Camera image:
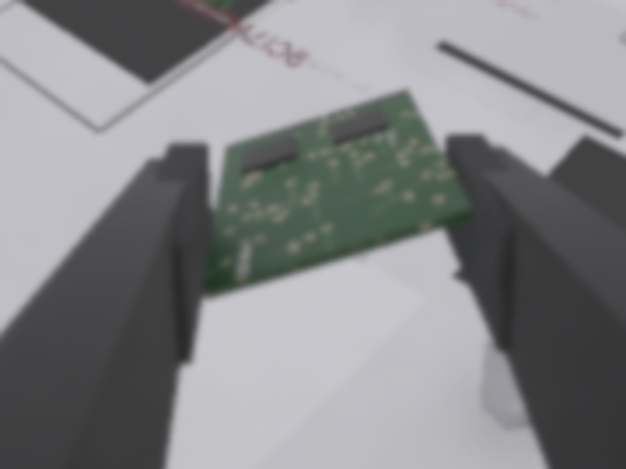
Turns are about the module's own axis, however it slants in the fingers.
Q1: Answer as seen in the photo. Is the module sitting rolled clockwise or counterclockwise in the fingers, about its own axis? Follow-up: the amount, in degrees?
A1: Counterclockwise, 16 deg
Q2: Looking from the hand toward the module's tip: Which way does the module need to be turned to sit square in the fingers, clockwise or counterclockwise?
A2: Clockwise
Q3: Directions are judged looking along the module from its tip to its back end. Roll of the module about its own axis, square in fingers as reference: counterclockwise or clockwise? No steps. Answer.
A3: Clockwise
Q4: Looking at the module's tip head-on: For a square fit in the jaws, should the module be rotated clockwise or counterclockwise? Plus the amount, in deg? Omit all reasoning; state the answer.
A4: Counterclockwise, 16 deg
